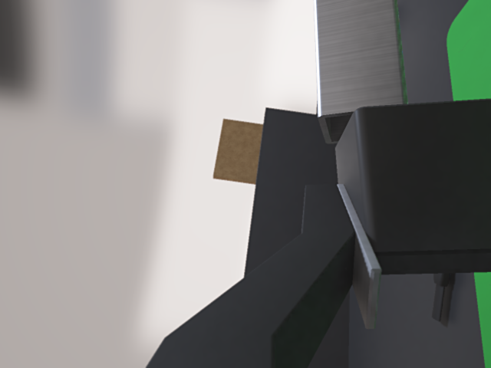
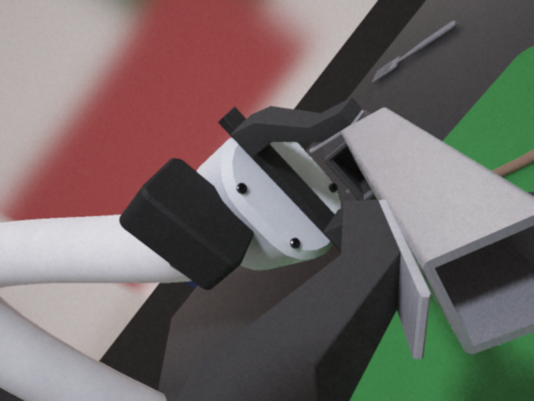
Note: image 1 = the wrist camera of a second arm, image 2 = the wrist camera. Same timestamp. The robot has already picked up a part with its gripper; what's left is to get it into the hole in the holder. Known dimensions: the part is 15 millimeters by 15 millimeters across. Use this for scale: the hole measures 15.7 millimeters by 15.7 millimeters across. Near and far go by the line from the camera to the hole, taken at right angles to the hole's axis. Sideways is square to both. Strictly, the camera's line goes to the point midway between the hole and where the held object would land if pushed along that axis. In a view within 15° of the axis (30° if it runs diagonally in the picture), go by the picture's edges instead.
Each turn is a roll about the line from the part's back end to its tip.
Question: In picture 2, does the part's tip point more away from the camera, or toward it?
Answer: Away
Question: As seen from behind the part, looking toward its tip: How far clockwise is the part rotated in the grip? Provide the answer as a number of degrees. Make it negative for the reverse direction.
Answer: -25.5
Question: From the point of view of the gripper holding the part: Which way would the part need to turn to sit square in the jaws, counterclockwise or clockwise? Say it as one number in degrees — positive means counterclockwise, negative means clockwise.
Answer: -25.5
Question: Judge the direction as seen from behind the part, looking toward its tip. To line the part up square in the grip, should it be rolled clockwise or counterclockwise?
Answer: Clockwise
